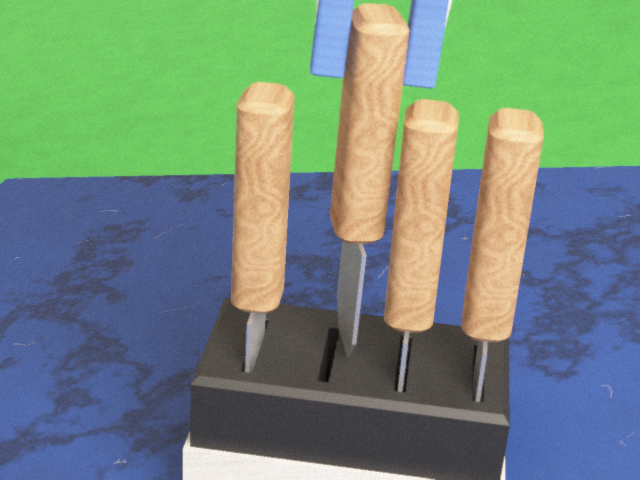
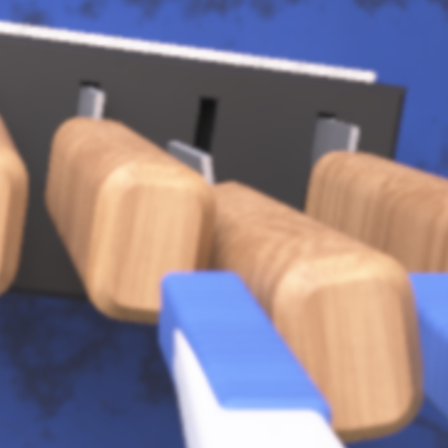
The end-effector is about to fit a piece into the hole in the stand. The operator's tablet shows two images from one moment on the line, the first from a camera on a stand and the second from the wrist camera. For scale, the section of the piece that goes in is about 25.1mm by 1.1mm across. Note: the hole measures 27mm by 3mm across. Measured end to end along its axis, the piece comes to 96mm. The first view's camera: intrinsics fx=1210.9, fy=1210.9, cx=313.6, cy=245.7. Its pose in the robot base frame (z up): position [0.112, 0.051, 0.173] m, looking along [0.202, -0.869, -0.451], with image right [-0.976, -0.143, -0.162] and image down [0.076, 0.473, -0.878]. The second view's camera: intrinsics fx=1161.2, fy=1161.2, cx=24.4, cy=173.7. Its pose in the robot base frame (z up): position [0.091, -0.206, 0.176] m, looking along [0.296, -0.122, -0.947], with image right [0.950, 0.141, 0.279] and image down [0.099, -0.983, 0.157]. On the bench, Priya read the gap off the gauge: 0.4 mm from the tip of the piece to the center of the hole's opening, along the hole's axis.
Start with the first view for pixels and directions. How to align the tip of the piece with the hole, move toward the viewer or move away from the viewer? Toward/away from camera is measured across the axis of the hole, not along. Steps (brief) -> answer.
The first view: leading end at (343, 341), hole at (329, 353)
The second view: leading end at (174, 210), hole at (198, 176)
Let g be the gap along the axis, d the offset away from the first view's camera, and s the offset to the right in the first view
s ≈ 3.7 mm
In the first view it looks 3.6 mm out along the axis: 0.83 g + 0.56 d = 3.6
In the second view it looks 7.1 mm across the axis (down is positive): 0.87 d + 0.49 s = 7.1
Solving: g = 0.2 mm, d = 6.1 mm
Answer: toward
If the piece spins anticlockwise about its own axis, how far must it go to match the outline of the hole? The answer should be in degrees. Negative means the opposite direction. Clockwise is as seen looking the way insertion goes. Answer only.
-16
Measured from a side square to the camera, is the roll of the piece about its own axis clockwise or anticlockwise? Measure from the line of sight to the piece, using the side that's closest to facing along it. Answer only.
anticlockwise
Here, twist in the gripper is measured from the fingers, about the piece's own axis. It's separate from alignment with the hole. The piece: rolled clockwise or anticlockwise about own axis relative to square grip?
anticlockwise
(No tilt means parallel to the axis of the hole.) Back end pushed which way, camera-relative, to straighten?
Away from the camera.
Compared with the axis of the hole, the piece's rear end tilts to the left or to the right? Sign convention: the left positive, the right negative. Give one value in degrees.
-1
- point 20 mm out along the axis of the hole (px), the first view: (333, 291)
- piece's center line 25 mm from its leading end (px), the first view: (351, 265)
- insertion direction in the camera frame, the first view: [-0.06, 0.87, 0.48]
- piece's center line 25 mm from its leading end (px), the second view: (202, 232)
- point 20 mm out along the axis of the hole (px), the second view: (225, 194)
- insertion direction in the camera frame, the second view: [-0.06, -0.13, 0.99]
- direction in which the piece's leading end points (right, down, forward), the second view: [-0.04, -0.10, 0.99]
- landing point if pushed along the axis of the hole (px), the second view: (173, 210)
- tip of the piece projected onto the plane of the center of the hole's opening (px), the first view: (343, 342)
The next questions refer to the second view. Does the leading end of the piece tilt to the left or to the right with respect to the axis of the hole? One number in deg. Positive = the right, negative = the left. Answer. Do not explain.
+1
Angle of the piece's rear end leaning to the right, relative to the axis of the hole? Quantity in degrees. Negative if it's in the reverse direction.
-1
